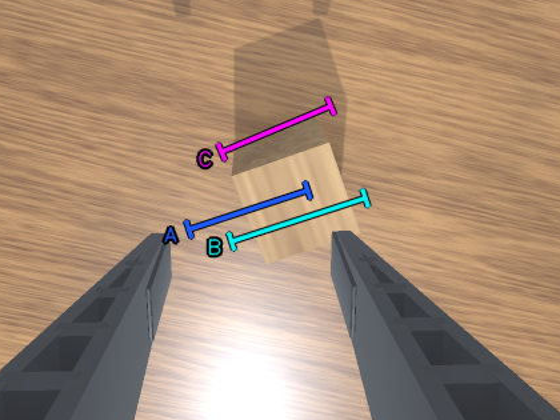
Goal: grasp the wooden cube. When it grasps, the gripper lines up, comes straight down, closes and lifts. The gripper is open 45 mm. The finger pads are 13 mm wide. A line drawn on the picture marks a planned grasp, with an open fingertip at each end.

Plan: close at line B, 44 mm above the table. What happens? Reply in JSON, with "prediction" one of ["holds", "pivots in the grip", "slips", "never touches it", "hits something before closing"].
{"prediction": "never touches it"}
